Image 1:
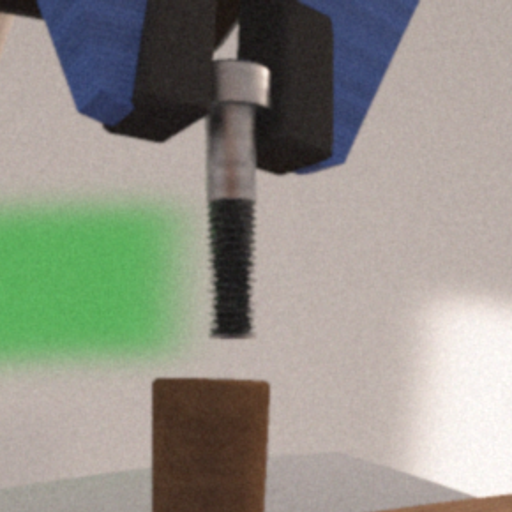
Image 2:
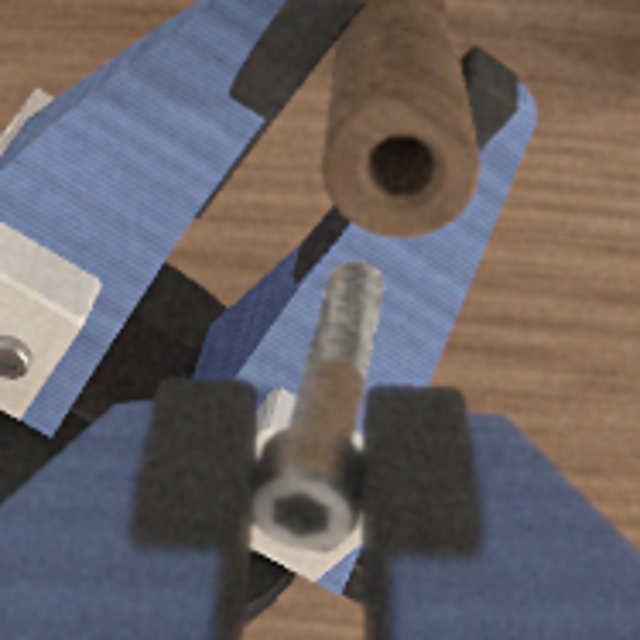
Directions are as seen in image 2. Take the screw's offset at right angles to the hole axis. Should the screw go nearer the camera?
Yes

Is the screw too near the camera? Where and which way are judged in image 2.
No

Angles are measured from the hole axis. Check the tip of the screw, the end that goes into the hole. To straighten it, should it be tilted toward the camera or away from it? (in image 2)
Away from it

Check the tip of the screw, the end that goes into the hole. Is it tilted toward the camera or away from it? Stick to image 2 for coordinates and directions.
Toward the camera

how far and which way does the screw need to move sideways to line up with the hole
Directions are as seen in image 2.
3.1 mm right

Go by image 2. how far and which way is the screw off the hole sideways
3.1 mm left

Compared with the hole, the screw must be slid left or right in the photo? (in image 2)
Right

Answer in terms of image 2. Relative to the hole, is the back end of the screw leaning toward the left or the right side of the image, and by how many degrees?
Toward the left side, 6 degrees

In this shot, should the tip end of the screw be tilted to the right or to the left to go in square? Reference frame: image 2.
It should be tilted to the left.
